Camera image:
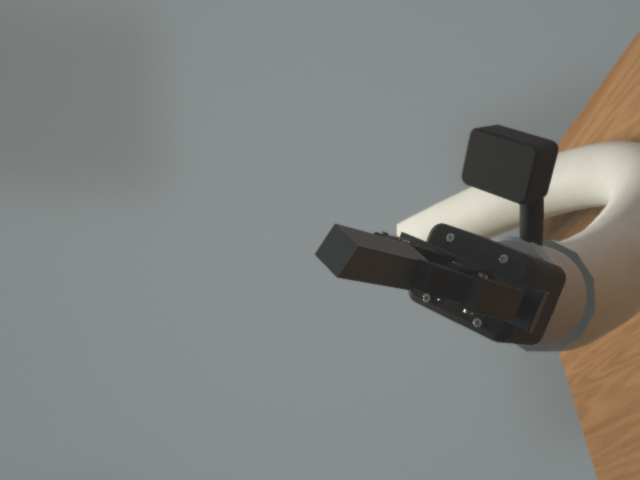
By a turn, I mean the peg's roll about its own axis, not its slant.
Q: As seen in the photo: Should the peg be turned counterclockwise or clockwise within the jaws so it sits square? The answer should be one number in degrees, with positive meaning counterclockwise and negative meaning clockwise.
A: 16
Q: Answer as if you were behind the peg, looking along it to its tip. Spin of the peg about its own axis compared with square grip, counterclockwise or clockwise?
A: Counterclockwise
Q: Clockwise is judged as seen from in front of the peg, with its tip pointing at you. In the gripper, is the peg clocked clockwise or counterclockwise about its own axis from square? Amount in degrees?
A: Clockwise, 16°
